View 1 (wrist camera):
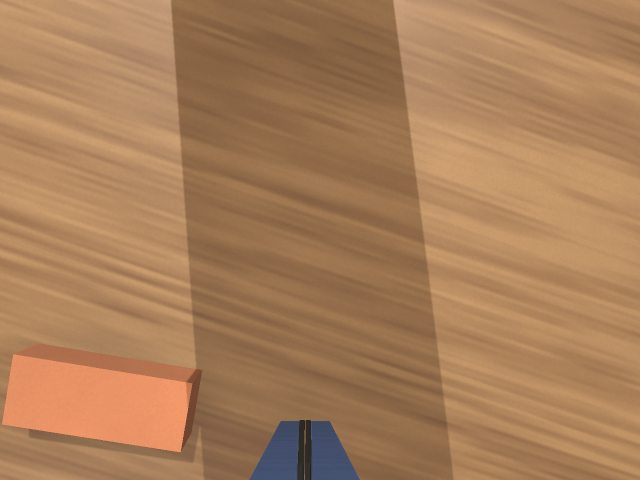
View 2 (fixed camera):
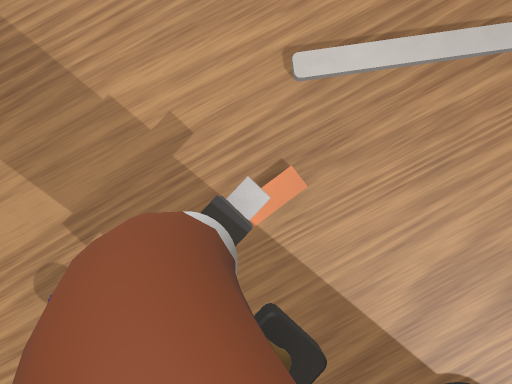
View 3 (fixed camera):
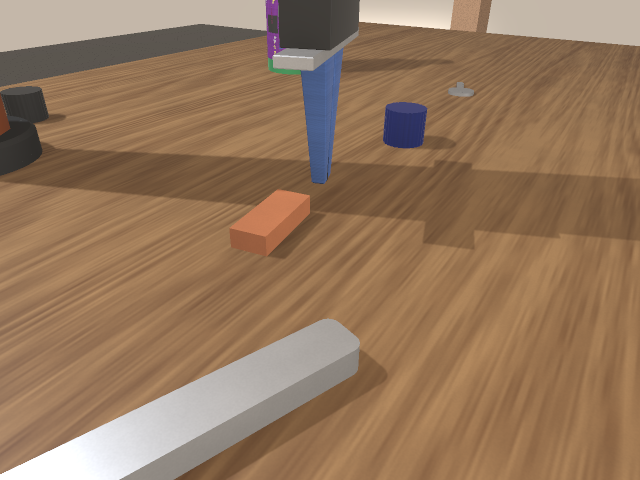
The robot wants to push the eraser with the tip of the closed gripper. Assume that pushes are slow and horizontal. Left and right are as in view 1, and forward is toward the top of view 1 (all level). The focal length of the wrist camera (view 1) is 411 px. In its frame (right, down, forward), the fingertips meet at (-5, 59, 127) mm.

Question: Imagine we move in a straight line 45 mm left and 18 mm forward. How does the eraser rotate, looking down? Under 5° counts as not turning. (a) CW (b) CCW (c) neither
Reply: b

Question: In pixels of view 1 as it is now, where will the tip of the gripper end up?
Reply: (158, 377)

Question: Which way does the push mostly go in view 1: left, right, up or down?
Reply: left

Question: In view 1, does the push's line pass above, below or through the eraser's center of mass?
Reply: Above it
